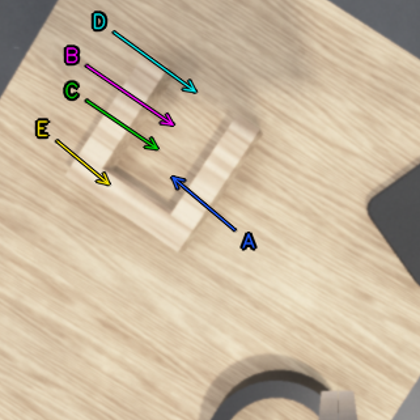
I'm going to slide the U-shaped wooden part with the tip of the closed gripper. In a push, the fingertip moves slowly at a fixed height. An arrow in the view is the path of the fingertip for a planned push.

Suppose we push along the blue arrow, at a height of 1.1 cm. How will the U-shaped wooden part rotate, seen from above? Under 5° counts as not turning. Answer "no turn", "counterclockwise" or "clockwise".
no turn
